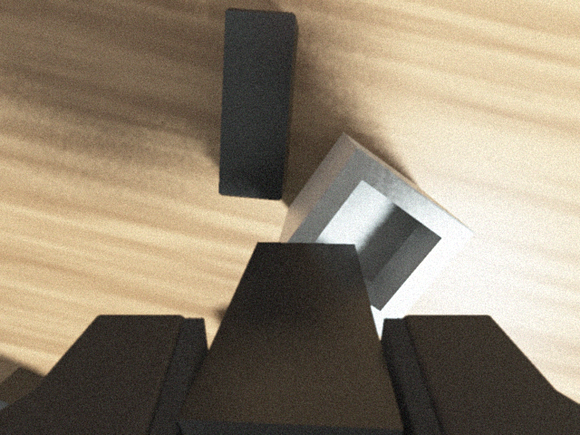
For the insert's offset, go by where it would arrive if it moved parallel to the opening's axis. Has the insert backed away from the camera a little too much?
Yes
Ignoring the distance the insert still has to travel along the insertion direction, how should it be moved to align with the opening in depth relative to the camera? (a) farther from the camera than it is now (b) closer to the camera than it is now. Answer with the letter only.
b
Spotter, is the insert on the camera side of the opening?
No
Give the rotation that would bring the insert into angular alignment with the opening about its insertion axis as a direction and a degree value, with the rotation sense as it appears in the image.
clockwise 35 deg
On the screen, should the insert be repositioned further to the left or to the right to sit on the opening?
It should be repositioned further to the right.
